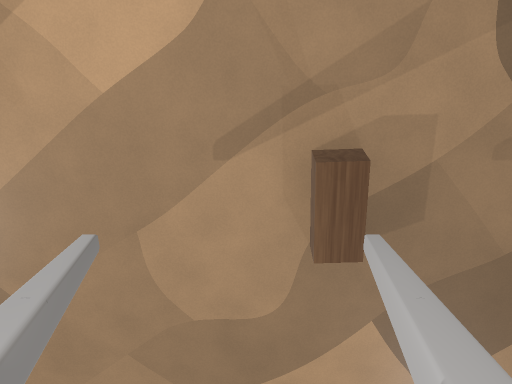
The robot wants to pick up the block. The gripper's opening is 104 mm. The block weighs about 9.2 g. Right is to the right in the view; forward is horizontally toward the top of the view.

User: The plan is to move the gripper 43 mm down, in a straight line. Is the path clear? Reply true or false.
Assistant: false

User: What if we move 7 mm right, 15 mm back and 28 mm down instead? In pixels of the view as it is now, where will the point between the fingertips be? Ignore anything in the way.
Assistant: (250, 238)

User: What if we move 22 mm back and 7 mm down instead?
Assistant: (233, 276)

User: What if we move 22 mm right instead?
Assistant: (288, 241)

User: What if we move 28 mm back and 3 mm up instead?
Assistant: (232, 303)
